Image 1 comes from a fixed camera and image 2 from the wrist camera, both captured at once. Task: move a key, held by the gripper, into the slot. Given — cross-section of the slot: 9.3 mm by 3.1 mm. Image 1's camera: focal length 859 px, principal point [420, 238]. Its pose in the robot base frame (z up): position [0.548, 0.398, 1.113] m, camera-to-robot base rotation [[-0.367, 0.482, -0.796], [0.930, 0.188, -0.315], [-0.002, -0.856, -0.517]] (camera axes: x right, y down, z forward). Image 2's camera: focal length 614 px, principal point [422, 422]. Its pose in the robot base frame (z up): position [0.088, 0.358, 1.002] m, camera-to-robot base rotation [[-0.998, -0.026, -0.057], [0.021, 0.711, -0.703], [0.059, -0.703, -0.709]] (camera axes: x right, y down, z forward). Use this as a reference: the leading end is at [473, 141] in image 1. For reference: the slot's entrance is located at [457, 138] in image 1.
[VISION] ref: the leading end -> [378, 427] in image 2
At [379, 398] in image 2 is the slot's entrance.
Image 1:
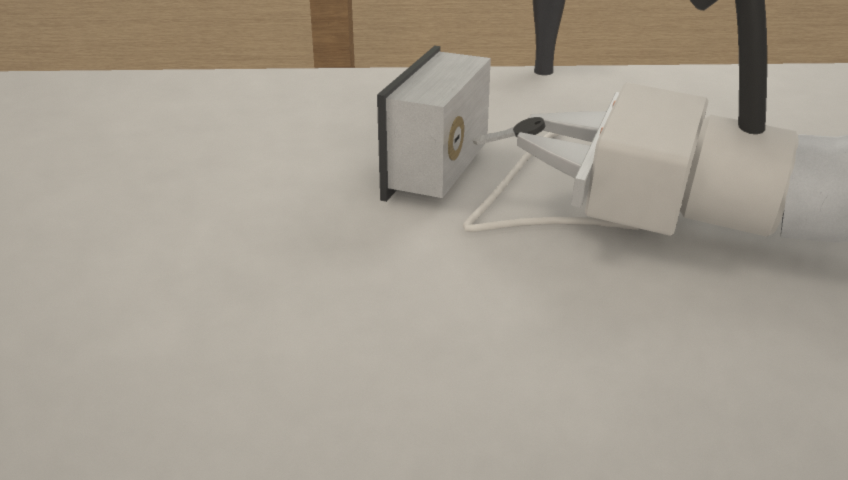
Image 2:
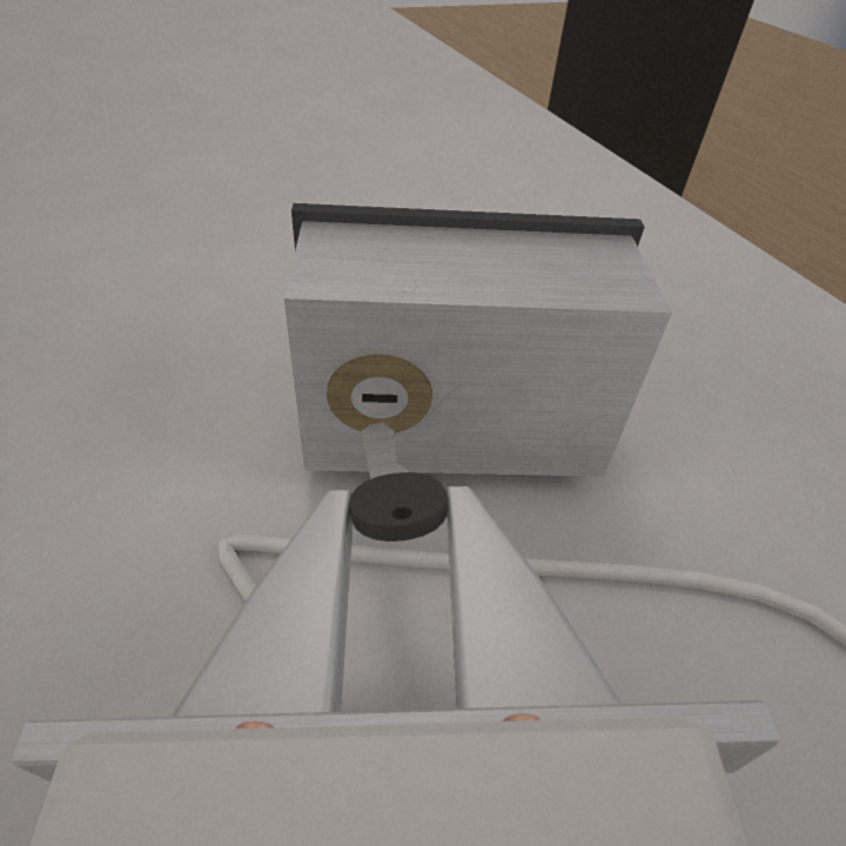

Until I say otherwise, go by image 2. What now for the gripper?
Tilt the key's back end 7 degrees left and 21 degrees away from the camera, pivoting on its leading end. Turn it 5 degrees clockwise, as seen from its back end. Then slide it straight in.
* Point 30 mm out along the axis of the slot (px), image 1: [504, 146]
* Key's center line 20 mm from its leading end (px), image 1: [504, 133]
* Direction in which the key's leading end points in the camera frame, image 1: [-0.91, 0.19, 0.36]
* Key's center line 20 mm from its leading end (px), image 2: [388, 466]
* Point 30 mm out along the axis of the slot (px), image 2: [375, 489]
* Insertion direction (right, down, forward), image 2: [-0.02, -0.71, 0.70]
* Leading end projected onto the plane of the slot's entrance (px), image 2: [379, 398]
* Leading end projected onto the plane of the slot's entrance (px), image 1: [457, 138]
